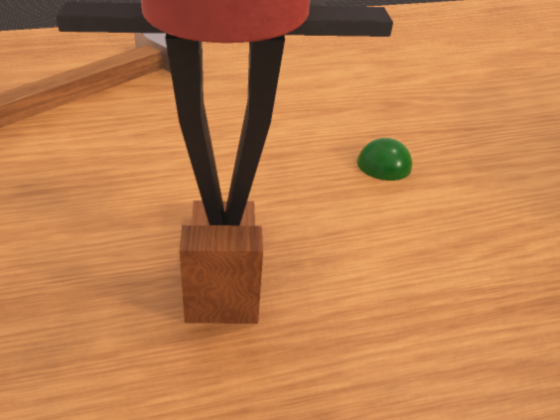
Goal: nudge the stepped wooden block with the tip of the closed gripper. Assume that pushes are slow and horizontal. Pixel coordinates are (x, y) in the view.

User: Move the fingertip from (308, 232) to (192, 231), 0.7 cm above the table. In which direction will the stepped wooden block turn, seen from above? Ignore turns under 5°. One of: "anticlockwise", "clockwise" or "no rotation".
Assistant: anticlockwise
